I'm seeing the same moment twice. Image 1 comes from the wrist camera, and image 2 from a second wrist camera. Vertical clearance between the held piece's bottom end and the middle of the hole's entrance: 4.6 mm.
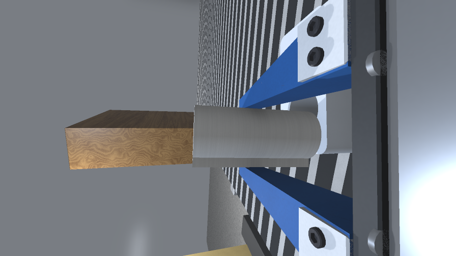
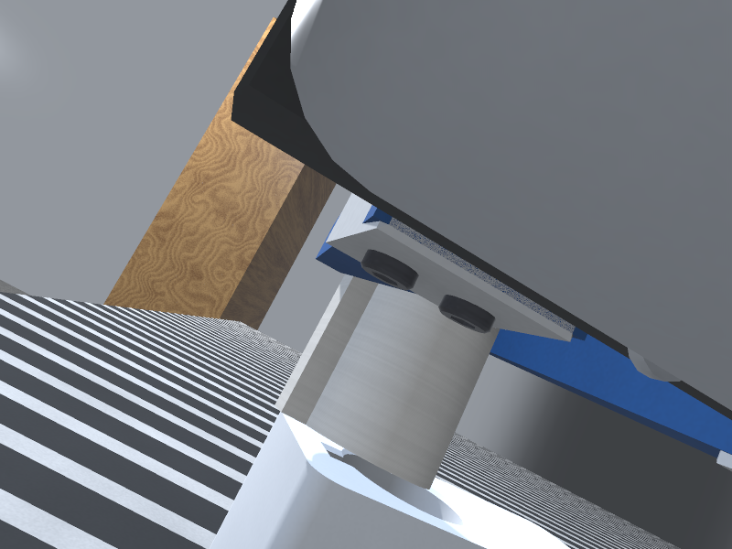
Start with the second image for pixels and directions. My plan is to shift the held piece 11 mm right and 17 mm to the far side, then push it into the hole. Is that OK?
Not yet. Tilt the held piece's rear end 6° to the near side, pivoting on its leading end. Then make that move, and guide it straight in.

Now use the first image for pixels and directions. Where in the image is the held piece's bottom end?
[305, 134]

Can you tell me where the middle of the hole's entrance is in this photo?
[301, 110]

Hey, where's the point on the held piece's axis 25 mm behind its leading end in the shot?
[270, 133]

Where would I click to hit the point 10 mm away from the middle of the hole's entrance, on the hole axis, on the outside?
[289, 110]

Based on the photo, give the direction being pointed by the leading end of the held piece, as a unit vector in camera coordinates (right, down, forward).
[0.98, 0.04, 0.19]

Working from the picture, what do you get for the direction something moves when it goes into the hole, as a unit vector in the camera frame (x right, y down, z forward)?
[0.96, 0.00, 0.28]

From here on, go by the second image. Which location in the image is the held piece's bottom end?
[362, 451]

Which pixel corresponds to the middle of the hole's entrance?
[403, 484]

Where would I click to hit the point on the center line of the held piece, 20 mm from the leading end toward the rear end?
[403, 366]

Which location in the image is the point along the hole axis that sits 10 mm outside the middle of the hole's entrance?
[422, 445]

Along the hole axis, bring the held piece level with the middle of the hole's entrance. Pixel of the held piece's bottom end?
[352, 472]

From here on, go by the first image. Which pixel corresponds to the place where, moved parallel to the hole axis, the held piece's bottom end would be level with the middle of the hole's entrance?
[311, 134]

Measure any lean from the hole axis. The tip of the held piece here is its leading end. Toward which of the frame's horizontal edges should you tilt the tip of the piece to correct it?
Toward the top edge

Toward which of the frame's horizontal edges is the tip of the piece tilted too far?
Toward the bottom edge
